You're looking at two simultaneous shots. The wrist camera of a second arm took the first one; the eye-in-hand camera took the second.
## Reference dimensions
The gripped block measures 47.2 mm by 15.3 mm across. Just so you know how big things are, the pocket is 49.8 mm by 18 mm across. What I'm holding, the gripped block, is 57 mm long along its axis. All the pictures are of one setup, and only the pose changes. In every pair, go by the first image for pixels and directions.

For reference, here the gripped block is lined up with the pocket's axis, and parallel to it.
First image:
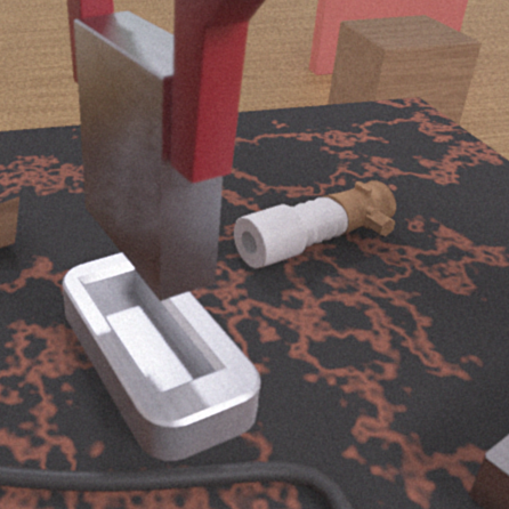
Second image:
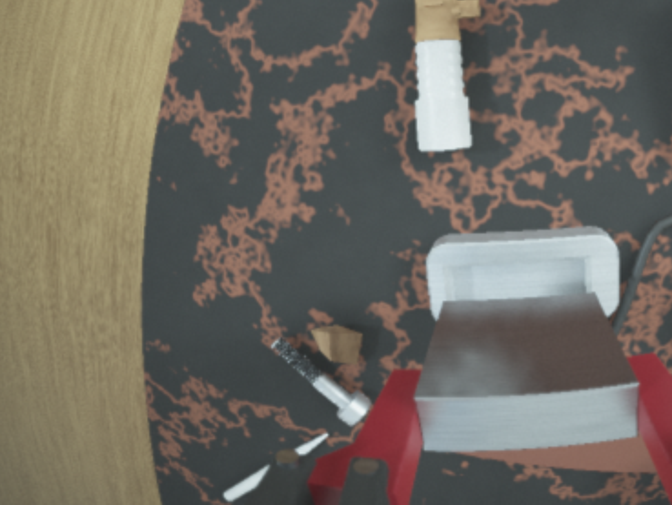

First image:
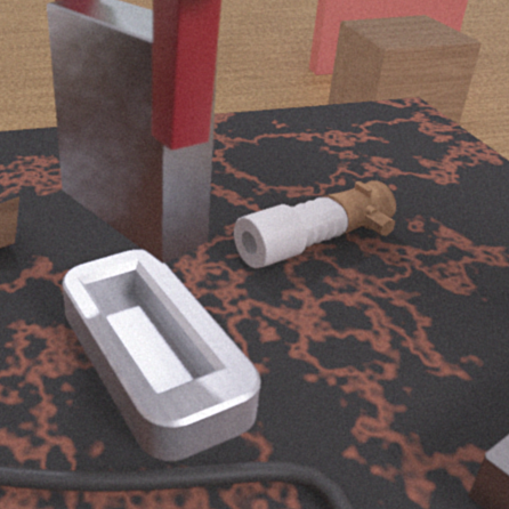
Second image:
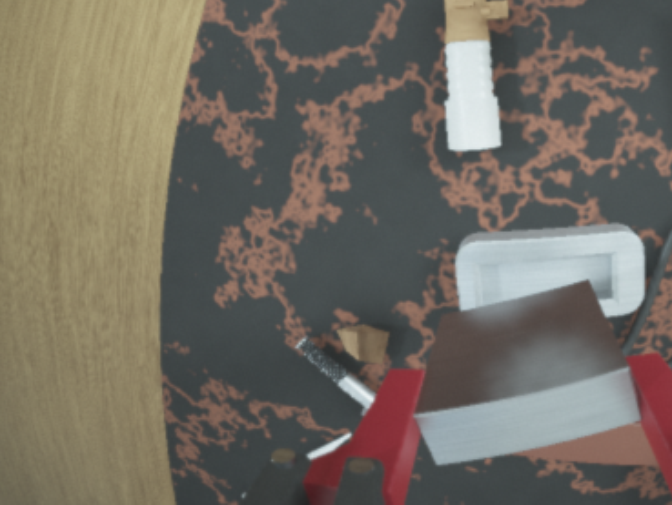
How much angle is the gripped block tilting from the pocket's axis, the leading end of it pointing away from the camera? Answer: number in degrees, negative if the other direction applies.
0
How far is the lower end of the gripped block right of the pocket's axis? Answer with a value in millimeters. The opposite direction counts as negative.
-4.0
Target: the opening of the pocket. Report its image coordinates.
[144, 318]

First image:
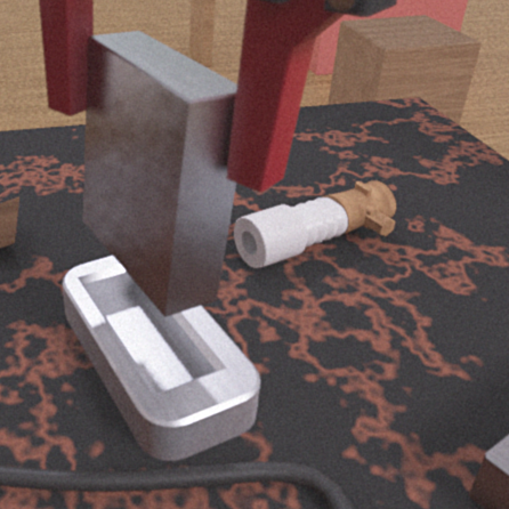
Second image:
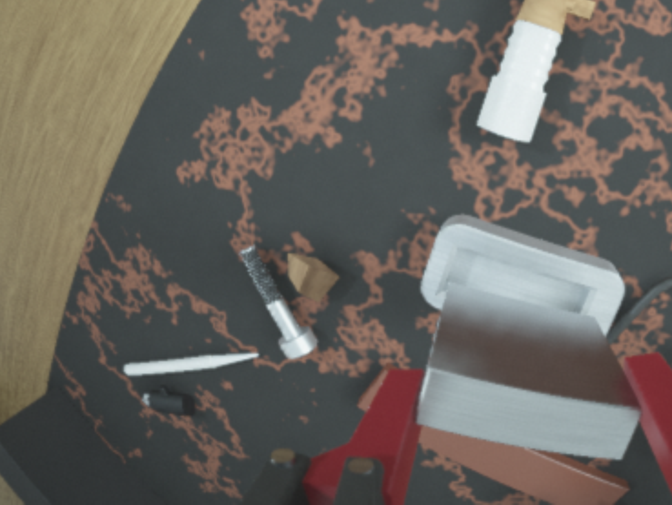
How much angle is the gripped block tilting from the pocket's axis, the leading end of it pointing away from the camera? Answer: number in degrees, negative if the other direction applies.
-1
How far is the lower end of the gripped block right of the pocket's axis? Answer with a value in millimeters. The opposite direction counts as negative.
-0.1
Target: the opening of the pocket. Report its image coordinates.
[144, 318]

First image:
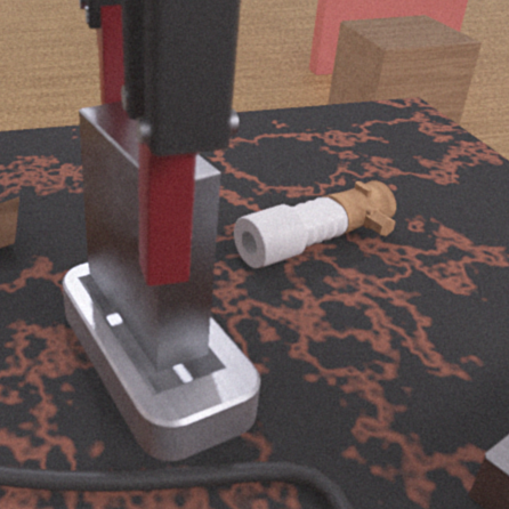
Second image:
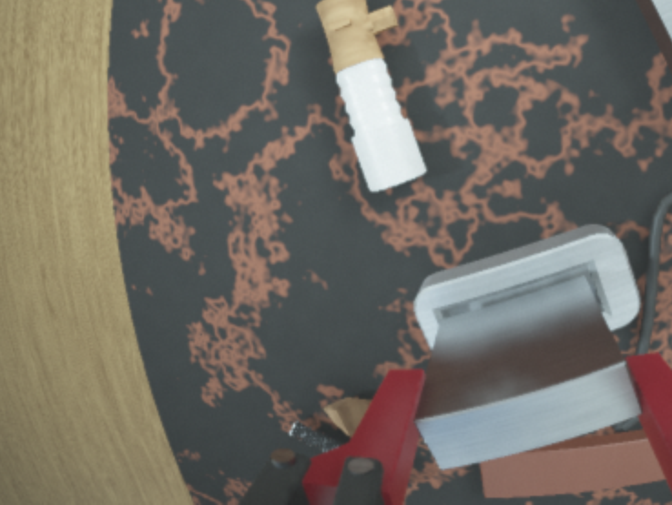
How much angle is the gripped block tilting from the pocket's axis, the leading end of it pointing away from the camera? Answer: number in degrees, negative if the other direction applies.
0
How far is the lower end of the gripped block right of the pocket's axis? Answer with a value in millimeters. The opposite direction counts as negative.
-0.4
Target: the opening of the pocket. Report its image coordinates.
[144, 318]
